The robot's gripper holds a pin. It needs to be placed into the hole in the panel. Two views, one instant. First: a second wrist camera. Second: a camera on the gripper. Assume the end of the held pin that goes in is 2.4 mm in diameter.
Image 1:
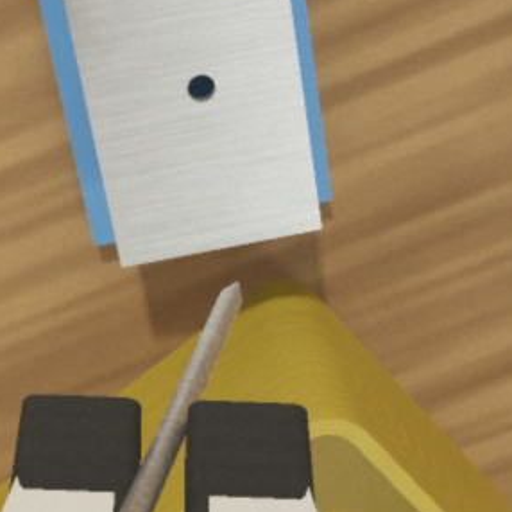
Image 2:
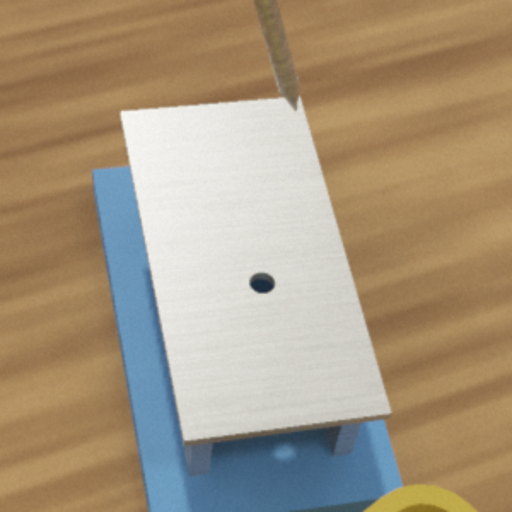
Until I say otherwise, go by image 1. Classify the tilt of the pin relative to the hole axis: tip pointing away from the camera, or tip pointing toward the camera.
Away
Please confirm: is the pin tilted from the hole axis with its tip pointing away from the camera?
Yes
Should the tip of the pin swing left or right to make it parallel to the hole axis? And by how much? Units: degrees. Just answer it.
Left, 17°
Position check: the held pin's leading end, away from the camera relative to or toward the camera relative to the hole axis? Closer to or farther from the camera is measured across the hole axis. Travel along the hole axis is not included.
Away
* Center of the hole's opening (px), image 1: (201, 88)
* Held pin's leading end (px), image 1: (237, 283)
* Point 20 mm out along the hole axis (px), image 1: (217, 141)
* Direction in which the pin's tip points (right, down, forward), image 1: [0.26, -0.39, 0.88]
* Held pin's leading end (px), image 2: (295, 110)
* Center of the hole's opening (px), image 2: (262, 282)
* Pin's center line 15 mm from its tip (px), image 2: (266, 6)
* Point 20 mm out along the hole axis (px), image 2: (276, 193)
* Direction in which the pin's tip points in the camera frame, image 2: [0.23, 0.51, 0.83]
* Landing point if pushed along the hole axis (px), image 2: (261, 324)
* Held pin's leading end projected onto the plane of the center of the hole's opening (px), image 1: (198, 139)
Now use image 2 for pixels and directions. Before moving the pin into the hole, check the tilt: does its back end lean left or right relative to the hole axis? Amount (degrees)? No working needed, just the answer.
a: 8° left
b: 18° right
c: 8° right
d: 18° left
d
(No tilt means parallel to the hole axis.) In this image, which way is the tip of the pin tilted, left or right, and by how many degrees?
Right, 18 degrees
